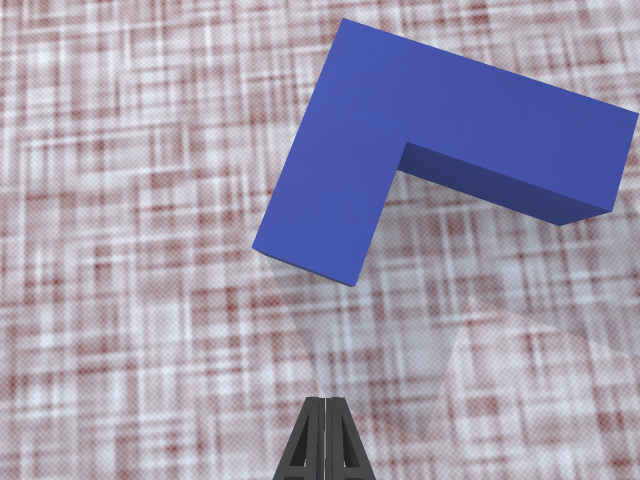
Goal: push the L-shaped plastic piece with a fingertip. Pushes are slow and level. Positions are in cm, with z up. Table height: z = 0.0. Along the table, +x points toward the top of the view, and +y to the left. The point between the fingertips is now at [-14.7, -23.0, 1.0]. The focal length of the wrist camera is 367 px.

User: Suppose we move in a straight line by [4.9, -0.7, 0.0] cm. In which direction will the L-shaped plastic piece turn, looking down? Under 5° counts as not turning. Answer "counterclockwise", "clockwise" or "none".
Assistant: clockwise

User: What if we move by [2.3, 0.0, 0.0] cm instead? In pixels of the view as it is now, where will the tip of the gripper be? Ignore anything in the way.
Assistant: [325, 317]

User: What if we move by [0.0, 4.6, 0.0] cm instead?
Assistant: [146, 410]

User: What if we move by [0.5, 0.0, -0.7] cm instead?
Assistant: [325, 382]

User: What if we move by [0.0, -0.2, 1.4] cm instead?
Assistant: [335, 431]

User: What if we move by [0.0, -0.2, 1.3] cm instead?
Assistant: [333, 430]
